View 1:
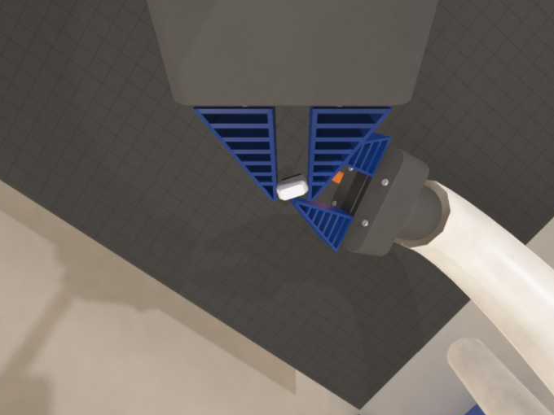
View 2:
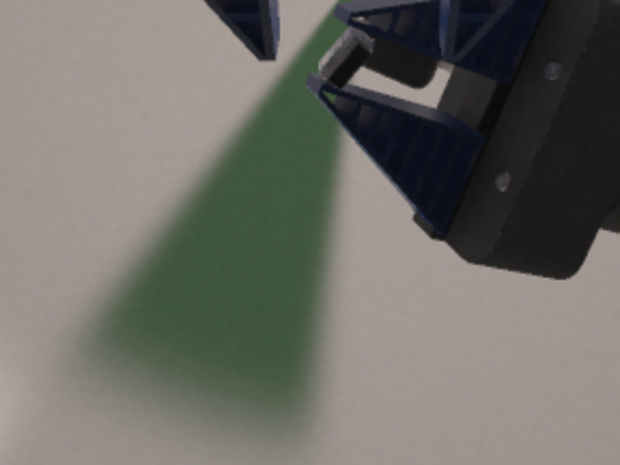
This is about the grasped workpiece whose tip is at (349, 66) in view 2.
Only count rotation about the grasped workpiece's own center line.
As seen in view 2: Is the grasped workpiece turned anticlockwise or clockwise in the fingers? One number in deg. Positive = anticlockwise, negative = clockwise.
-18

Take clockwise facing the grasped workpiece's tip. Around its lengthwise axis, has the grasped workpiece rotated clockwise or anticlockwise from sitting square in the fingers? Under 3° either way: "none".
Clockwise

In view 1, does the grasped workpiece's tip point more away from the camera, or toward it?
Away

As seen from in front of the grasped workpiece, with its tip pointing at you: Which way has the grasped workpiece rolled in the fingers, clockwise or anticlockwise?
Clockwise

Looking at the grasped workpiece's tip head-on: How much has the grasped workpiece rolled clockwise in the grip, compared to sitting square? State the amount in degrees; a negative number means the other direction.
18
